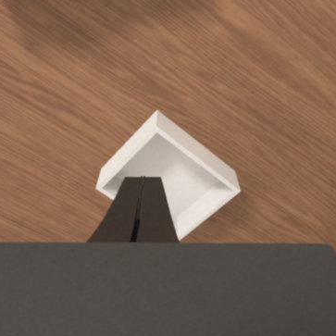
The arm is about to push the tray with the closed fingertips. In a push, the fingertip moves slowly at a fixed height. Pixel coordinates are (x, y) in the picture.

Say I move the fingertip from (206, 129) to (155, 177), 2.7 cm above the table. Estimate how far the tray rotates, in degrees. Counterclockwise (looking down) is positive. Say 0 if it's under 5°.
26
